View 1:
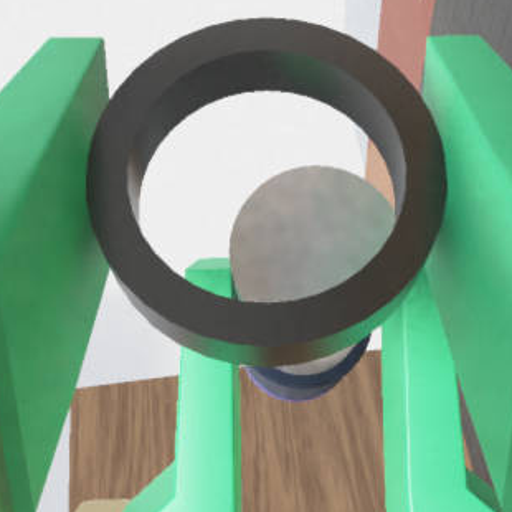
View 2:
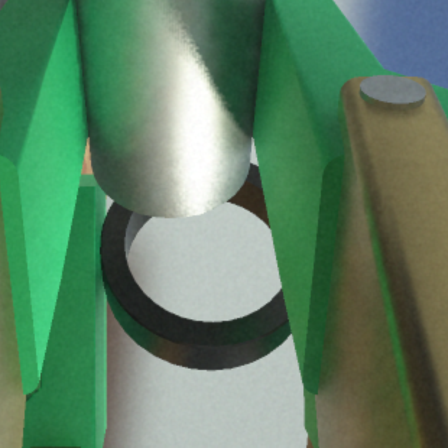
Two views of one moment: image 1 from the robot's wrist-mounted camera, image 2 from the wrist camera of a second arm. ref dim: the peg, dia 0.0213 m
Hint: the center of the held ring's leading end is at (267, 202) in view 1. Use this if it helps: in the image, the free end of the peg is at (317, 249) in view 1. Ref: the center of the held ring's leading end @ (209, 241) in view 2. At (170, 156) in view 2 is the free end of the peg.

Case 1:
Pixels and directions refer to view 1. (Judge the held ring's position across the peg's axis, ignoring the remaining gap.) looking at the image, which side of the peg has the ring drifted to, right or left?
left
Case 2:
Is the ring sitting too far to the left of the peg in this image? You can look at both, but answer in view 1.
Yes
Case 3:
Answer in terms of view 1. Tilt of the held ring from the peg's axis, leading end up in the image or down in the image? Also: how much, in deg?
Down, 8 degrees
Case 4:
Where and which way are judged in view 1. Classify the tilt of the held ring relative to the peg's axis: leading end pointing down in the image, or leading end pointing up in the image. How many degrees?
Down, 8 degrees
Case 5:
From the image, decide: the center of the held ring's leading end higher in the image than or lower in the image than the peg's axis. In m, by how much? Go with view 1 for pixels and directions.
Higher, 0.0008 m
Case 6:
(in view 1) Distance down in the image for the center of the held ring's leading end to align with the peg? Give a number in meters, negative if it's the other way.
0.0008
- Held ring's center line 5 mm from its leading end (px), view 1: (267, 181)
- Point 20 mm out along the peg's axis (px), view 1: (326, 208)
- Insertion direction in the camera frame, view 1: [-0.02, 0.29, 0.96]
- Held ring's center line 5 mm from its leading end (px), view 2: (207, 257)
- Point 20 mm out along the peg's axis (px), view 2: (170, 248)
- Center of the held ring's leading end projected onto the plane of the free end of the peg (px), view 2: (213, 151)
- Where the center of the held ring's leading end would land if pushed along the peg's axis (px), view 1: (268, 243)
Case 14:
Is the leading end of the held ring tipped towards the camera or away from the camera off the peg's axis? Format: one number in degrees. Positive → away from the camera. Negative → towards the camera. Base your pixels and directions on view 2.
-8
